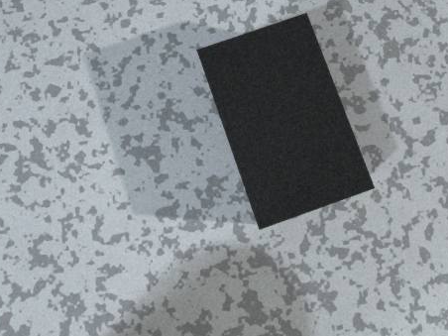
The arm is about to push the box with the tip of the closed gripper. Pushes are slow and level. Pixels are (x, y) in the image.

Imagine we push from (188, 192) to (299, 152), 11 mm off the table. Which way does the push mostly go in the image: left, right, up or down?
right

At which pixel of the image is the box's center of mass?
(281, 125)

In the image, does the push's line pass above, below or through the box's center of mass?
Below it

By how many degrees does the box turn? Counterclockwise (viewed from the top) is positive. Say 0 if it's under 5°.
35
